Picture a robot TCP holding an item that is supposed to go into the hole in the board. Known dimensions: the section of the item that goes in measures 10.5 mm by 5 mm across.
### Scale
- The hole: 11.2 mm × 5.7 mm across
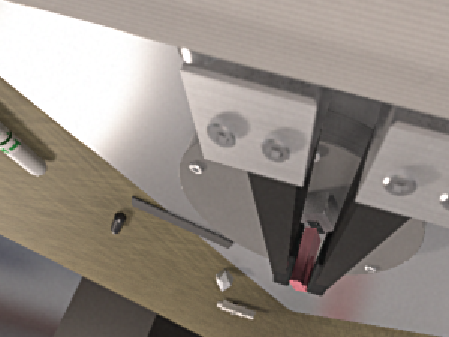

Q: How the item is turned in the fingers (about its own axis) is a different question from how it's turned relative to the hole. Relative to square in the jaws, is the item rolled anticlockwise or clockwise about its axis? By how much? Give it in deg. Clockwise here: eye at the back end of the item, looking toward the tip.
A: Hard to tell from this view: probably between 12° anticlockwise and 42° anticlockwise. A closer look or another angle would help.

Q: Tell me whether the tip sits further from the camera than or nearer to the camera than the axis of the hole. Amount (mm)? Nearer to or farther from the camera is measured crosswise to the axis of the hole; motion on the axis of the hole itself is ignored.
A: 9.5 mm nearer

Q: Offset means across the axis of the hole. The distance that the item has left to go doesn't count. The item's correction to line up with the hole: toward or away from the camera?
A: Away

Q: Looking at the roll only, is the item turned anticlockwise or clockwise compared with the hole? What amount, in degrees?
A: Unclear from this view: probably between 21° clockwise and 8° anticlockwise. I'd look again from closer, or from another side.

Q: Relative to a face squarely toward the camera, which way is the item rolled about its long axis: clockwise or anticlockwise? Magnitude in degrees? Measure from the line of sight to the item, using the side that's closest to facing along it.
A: Hard to tell from this view: probably between 2° clockwise and 28° anticlockwise. A closer look or another angle would help.

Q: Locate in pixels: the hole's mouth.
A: [316, 227]

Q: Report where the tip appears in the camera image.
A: [313, 233]

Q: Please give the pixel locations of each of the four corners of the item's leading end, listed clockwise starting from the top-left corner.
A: [305, 226], [316, 227], [321, 239], [310, 238]

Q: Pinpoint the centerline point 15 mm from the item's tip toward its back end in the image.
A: [304, 263]

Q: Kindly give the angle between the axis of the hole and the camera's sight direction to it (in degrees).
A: 62

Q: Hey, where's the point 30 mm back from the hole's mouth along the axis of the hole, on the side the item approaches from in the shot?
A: [298, 285]

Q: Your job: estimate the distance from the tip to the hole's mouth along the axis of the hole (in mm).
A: 8.2

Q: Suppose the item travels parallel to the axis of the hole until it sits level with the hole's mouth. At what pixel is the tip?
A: [318, 217]

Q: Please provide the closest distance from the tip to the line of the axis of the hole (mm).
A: 9.5

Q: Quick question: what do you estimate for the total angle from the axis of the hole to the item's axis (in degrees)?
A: 0
